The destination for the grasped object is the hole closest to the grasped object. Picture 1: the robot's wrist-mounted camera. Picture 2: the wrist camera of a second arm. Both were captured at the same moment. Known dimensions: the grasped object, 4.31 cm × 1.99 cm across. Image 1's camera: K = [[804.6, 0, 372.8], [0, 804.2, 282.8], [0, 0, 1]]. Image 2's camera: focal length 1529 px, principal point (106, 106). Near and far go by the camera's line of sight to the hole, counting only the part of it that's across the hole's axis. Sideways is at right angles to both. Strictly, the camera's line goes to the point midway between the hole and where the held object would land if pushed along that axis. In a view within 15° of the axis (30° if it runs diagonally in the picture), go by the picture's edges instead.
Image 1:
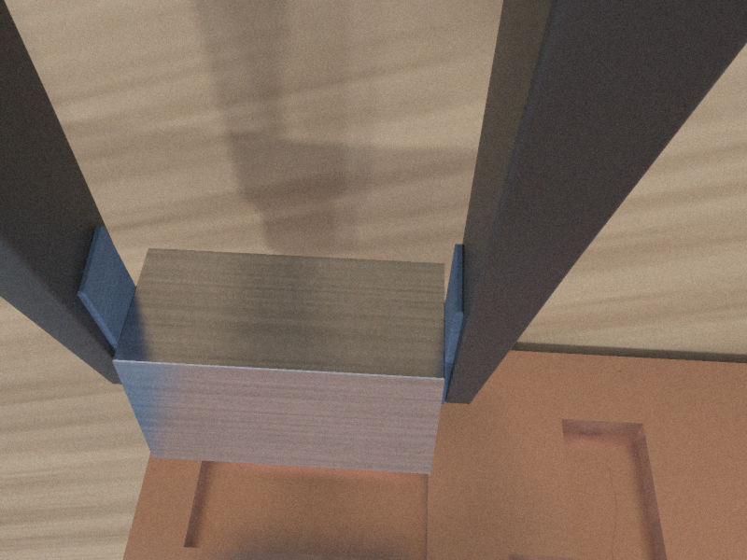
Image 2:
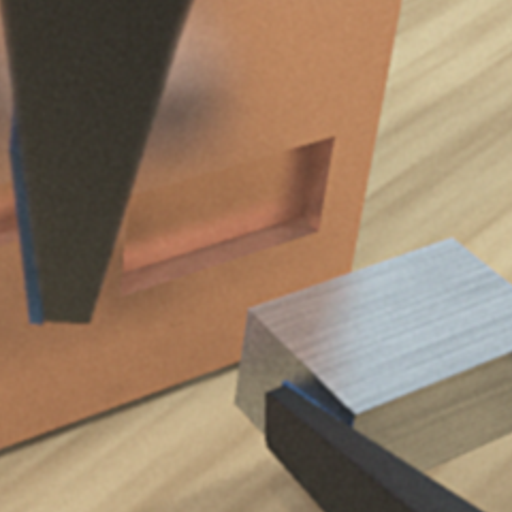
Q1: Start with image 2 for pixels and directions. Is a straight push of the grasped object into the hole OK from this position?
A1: Yes. It's lined up and straight, so guide it straight in.
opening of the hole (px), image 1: (311, 498)
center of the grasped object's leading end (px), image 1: (298, 410)
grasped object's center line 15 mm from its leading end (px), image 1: (292, 358)
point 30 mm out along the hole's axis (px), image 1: (302, 420)
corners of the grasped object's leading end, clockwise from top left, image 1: (180, 352), (432, 366), (430, 474), (153, 458)
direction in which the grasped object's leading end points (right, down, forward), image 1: [-0.01, 0.64, 0.77]
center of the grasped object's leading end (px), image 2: (344, 318)
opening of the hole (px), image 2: (229, 215)
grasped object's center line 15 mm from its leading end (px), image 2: (403, 371)
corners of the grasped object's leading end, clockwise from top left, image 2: (247, 308), (451, 237), (430, 327), (233, 402)
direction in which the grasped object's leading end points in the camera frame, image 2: [-0.52, -0.48, 0.71]
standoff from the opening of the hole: 33.0 mm
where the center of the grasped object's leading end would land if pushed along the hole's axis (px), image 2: (231, 215)
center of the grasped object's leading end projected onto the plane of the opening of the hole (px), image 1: (308, 497)
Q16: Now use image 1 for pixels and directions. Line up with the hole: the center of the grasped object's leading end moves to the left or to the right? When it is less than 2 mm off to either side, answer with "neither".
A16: neither
